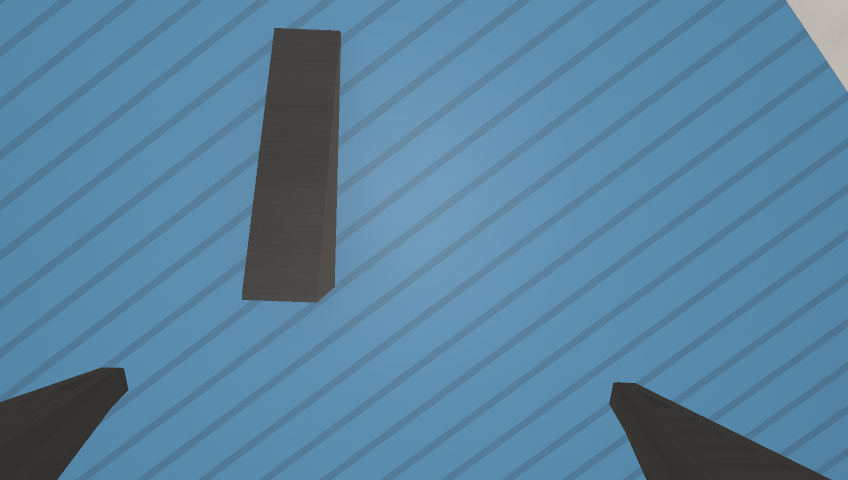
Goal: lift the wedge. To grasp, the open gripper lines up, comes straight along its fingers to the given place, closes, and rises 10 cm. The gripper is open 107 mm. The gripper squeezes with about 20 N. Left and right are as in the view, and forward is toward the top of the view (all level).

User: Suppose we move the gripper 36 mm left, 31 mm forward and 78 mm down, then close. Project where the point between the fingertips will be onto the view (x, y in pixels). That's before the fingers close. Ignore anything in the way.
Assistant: (298, 229)

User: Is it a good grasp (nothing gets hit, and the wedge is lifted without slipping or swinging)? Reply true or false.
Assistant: true

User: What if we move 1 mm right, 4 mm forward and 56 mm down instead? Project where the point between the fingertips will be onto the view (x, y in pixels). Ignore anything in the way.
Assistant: (392, 312)

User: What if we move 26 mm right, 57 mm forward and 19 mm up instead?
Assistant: (505, 103)
